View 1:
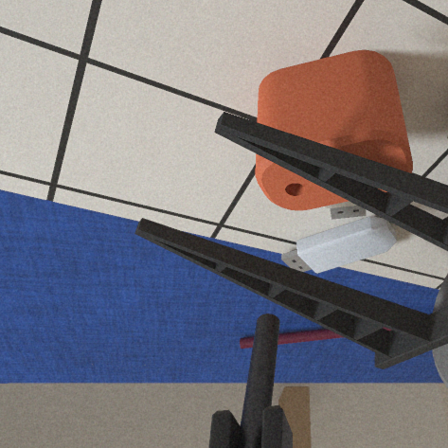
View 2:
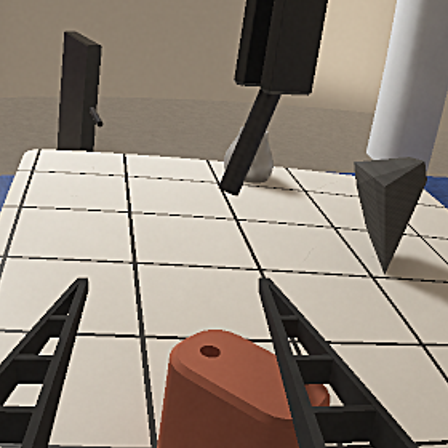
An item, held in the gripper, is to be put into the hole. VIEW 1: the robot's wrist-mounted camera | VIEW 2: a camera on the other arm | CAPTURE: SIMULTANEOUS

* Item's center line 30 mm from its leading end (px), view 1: (253, 433)
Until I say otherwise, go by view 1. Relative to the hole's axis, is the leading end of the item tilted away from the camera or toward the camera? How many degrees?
Away, 20.9°
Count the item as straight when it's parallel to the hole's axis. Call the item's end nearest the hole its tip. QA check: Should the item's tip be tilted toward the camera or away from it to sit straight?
The tip should be tilted 20.9° toward the camera.
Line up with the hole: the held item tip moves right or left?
Right
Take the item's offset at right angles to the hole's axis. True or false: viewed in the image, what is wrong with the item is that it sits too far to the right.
False
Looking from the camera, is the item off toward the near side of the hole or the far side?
Near side
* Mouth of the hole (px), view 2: (210, 351)
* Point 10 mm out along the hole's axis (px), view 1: (295, 217)
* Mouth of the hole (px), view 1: (295, 189)
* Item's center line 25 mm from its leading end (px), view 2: (267, 98)
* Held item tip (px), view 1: (268, 321)
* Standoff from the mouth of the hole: 42.2 mm
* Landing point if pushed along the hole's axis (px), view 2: (203, 336)
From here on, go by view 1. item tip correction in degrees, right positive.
-3.9
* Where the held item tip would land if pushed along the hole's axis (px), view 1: (270, 183)
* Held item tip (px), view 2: (227, 192)
